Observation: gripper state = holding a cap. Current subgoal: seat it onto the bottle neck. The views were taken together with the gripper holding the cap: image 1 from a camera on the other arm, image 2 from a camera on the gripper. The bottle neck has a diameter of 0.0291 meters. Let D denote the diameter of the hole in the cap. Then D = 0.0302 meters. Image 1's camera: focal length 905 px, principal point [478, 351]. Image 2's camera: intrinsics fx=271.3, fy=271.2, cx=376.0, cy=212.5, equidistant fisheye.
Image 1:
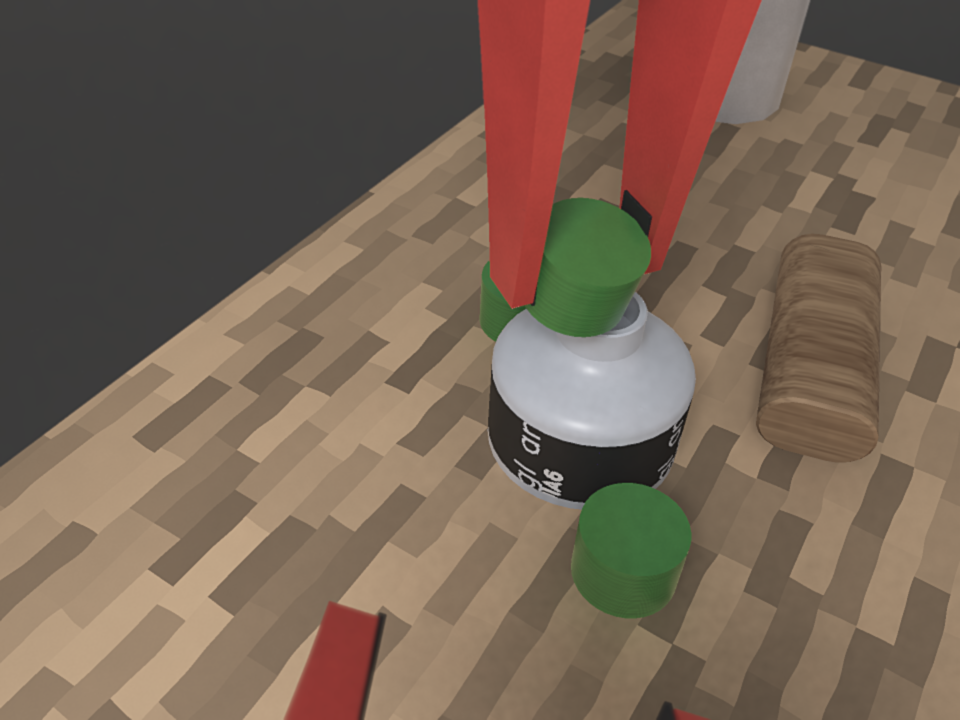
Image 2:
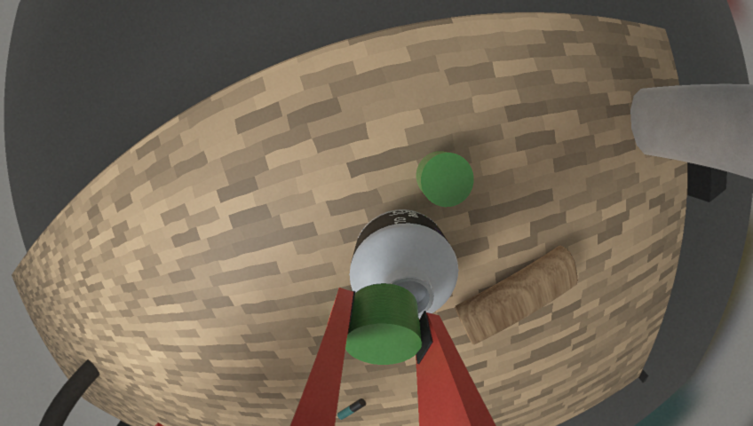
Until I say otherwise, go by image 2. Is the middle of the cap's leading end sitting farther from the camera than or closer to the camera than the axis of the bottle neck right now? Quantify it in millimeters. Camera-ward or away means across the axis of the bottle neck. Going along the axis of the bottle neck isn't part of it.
4.1 mm closer
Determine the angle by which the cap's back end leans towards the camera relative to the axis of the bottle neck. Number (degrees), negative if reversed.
-13
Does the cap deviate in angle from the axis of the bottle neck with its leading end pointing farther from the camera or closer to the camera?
closer
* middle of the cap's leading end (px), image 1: [571, 293]
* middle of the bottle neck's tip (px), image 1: [603, 306]
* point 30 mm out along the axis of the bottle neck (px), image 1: [616, 231]
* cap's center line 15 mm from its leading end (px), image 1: [585, 261]
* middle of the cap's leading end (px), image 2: [383, 307]
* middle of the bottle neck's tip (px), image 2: [408, 299]
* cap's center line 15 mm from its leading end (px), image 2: [383, 330]
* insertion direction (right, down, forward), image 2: [0.02, -0.26, 0.97]
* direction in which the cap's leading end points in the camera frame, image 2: [0.03, -0.48, 0.88]
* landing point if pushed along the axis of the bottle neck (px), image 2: [383, 295]
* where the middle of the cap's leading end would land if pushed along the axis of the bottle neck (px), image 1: [568, 319]
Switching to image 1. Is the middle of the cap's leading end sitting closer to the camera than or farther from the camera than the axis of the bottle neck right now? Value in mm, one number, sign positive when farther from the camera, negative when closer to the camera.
-9.3
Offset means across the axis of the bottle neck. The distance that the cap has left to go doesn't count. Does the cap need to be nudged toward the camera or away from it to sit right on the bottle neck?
Away from it
